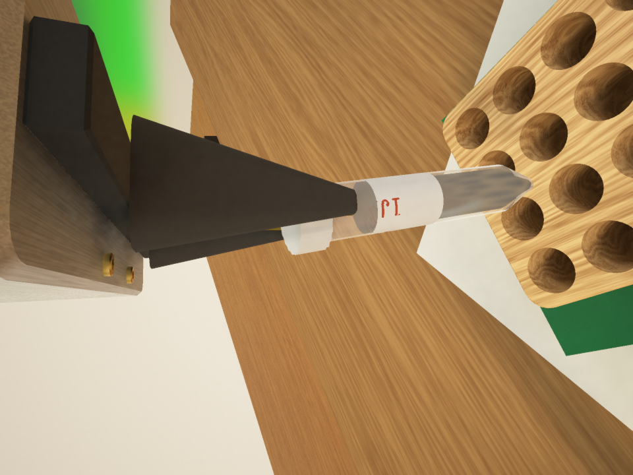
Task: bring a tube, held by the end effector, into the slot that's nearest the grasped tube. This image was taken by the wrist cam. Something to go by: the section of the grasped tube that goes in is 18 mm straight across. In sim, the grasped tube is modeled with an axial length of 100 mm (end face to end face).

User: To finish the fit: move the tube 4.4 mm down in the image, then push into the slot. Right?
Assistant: No. Tilt the tube's tail end 9 deg closer to the camera, pivoting on its tip. Then make that move, and guide it straight in.

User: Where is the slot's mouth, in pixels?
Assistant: (574, 189)

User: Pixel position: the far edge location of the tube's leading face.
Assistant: (523, 184)

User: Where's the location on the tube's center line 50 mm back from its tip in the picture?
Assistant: (424, 198)

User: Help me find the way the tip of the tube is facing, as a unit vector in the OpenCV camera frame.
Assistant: [0.92, -0.15, 0.35]

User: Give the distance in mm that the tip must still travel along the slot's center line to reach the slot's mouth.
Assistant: 31.7 mm

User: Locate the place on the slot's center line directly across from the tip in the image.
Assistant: (532, 194)

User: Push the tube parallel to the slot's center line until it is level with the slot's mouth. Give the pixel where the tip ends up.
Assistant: (570, 179)

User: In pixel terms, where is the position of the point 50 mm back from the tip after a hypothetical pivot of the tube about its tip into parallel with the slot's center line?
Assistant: (439, 194)
